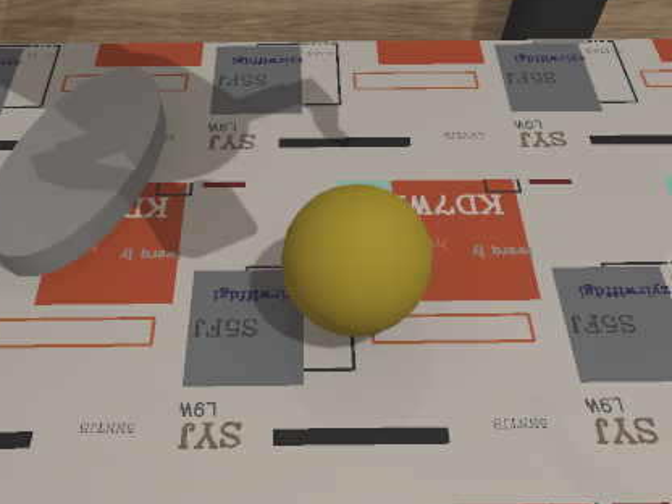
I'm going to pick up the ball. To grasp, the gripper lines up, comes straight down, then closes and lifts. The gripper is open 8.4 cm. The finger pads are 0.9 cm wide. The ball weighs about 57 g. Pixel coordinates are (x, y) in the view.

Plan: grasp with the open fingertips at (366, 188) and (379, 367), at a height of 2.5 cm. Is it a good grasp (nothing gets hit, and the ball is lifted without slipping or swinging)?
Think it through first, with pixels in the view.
Way in: clear.
The fingers overlap it by 3.1 cm from their tips.
Width at the pads: 5.6 cm
Once gripped, the pads press on it about 10° from head-on.
Weight: about 57 g
Center of mass: (356, 261), 0.7 cm horizontally from the middle of where it's gripped
The pads can hold that.
Answer: Yes.
